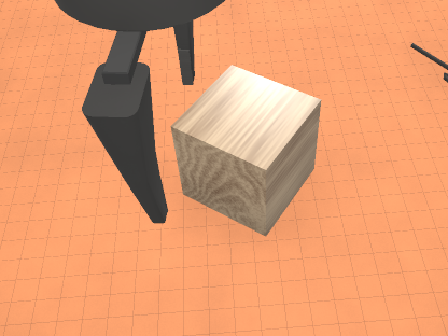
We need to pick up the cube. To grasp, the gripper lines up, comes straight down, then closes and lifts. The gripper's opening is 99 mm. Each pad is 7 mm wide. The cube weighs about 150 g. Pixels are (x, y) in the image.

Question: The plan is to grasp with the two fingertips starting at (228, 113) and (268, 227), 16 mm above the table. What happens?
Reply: It's held firmly, and lifts cleanly.
